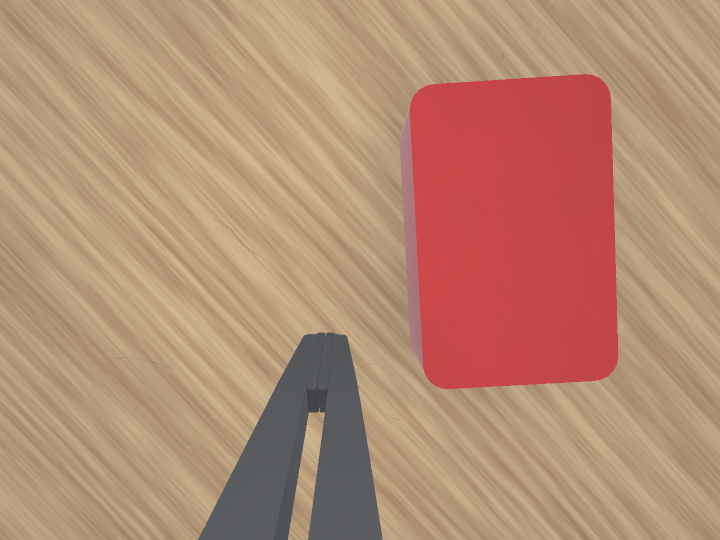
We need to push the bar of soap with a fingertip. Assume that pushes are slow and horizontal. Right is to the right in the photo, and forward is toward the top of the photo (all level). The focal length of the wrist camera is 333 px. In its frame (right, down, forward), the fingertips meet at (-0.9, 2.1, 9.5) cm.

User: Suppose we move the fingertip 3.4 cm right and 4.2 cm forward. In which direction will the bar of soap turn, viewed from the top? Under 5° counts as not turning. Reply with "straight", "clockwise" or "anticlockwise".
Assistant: clockwise

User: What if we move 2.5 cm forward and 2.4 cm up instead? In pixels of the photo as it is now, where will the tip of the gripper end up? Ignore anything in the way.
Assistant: (313, 257)
